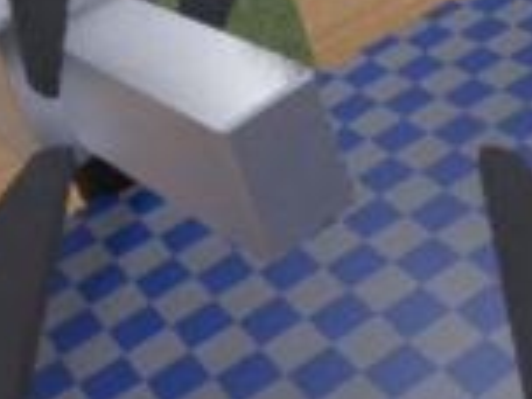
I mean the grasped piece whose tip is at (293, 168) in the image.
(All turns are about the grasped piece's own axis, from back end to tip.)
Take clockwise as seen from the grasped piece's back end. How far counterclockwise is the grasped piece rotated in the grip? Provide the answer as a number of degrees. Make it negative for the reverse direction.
-29
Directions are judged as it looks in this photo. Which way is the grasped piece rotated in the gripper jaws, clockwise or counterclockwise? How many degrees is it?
29 deg counterclockwise
